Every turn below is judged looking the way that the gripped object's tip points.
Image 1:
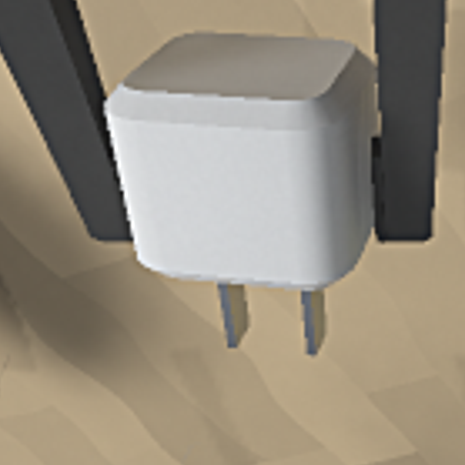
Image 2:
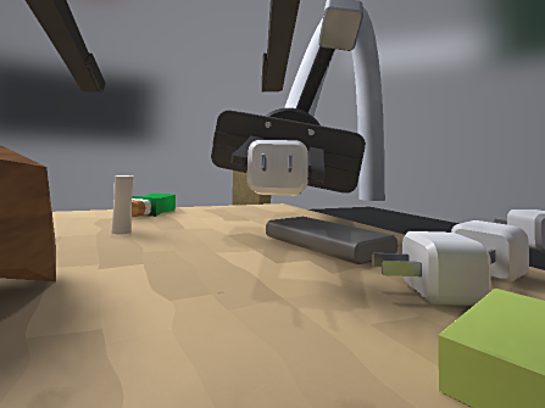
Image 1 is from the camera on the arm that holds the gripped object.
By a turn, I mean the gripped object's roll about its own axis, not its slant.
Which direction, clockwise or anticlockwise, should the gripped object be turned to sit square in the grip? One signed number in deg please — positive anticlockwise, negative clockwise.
10
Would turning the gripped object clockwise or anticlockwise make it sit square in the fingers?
anticlockwise
